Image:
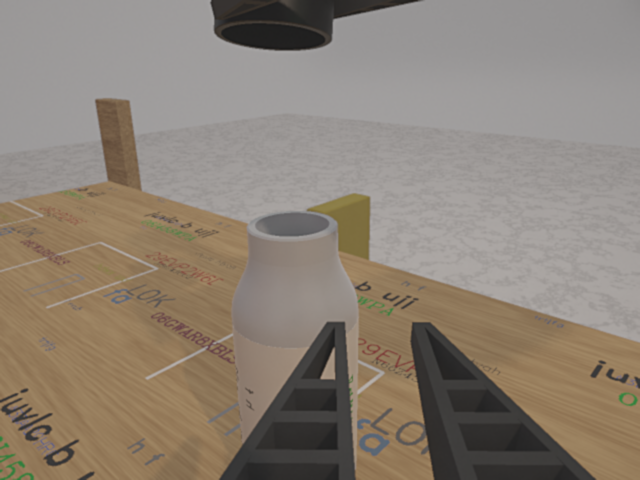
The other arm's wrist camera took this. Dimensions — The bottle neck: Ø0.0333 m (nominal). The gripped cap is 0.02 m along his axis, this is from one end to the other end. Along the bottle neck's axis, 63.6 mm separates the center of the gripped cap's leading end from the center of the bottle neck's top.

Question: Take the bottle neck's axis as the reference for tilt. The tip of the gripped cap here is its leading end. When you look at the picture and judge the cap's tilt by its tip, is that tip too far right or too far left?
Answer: The tip is too far left.
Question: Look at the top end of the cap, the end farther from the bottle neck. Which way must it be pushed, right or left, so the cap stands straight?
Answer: Left
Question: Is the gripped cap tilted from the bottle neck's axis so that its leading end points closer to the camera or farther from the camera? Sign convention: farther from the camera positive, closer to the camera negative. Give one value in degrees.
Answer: -13
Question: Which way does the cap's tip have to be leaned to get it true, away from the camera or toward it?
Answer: Away
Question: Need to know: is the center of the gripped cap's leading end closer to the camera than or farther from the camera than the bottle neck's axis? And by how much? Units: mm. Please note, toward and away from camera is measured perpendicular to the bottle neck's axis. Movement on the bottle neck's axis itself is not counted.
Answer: 3.4 mm farther
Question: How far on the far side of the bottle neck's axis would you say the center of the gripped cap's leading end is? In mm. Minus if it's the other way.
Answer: +3.4
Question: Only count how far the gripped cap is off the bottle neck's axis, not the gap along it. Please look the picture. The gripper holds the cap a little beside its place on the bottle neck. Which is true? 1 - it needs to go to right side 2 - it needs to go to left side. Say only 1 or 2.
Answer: 1
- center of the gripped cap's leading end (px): (273, 37)
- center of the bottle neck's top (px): (292, 223)
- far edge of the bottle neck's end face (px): (291, 210)
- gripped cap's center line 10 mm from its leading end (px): (274, 5)
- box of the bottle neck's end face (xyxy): [248, 210, 335, 239]
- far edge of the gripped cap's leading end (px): (274, 50)
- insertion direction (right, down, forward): [0.01, 0.94, 0.35]
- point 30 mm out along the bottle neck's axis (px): (289, 141)
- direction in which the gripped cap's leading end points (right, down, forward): [-0.04, 0.99, 0.13]
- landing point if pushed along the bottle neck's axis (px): (281, 221)
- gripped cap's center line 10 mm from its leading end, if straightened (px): (272, 4)
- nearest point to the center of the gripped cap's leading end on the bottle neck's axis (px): (286, 37)
